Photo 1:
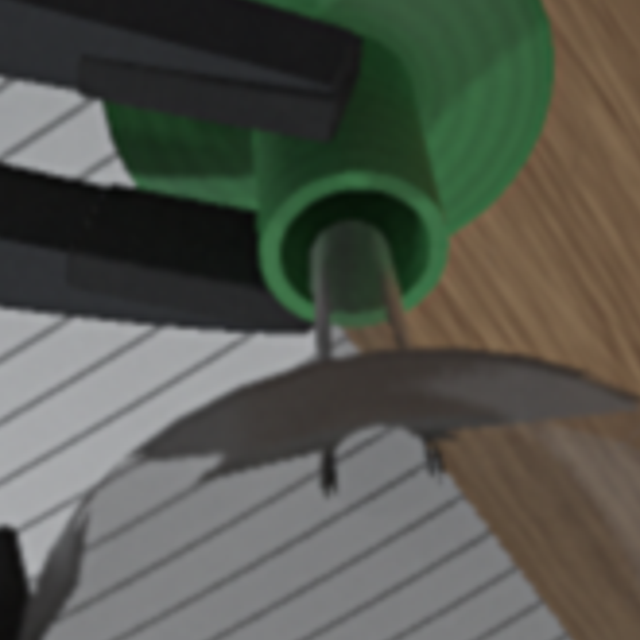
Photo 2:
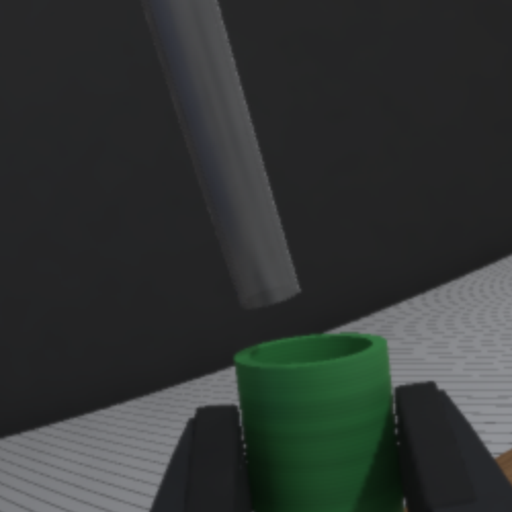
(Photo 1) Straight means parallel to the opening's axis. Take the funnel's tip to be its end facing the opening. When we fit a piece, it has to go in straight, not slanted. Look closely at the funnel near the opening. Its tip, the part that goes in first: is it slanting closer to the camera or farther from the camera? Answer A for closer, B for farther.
B
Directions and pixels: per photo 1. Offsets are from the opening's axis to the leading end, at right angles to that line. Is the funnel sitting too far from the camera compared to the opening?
No
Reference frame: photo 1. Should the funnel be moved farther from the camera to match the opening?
Yes
